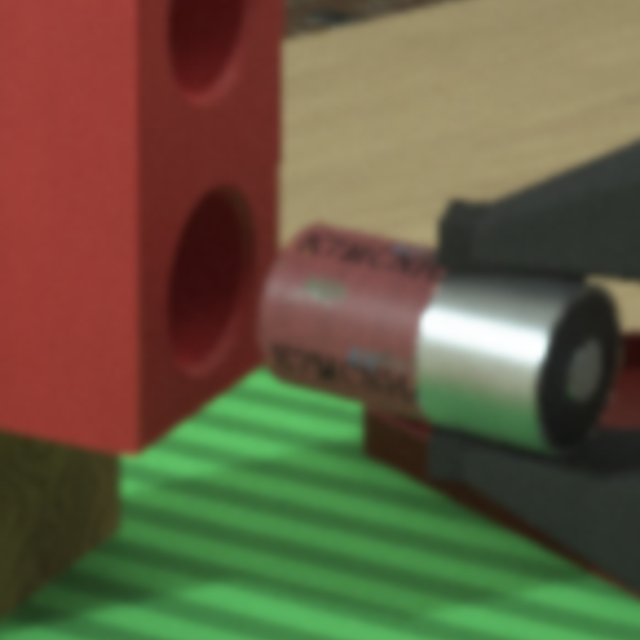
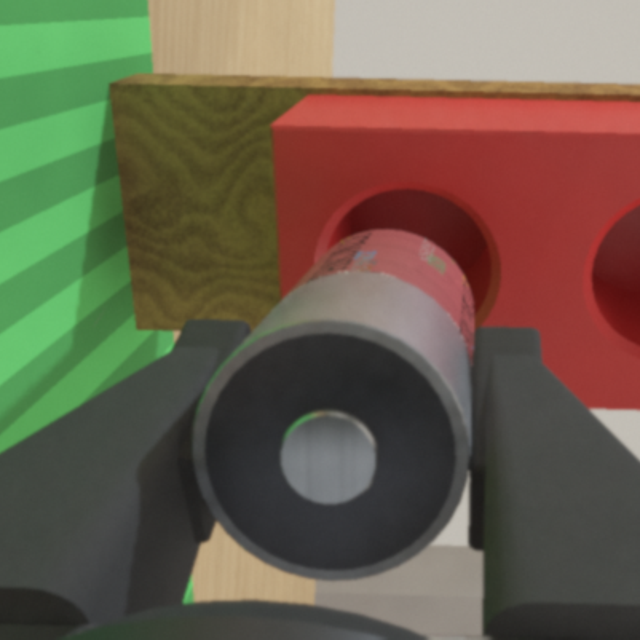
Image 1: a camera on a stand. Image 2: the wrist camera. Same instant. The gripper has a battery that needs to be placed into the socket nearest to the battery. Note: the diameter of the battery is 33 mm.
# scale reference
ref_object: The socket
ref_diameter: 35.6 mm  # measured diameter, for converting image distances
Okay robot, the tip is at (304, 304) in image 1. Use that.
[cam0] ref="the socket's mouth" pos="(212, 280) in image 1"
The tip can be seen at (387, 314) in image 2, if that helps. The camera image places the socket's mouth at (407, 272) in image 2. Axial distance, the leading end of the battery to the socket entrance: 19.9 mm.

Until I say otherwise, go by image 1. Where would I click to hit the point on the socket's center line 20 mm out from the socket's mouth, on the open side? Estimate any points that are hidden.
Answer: (303, 295)
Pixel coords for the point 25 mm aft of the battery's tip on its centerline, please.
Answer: (413, 330)
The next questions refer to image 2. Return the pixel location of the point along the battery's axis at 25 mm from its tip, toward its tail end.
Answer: (369, 357)
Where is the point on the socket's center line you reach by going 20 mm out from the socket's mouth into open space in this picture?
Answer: (398, 310)
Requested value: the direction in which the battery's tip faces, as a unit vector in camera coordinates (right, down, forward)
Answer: [0.01, -0.16, 0.99]
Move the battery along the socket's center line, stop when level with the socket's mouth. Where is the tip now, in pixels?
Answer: (397, 276)
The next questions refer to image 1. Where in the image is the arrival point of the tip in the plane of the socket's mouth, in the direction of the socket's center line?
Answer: (214, 288)
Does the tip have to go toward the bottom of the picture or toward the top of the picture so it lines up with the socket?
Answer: Up
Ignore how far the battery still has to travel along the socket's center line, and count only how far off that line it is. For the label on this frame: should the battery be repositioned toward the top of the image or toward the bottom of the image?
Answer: Top
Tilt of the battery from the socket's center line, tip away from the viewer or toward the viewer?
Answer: Away
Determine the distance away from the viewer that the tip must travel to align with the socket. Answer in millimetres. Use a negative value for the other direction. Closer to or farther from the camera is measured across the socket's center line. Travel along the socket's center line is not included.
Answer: -1.7
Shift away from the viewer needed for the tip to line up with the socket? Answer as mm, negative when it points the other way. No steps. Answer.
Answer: -1.7
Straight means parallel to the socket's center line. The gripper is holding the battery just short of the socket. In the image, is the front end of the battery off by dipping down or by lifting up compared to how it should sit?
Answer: up
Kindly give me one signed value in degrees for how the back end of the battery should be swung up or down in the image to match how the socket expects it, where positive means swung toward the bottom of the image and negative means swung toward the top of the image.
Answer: -3°
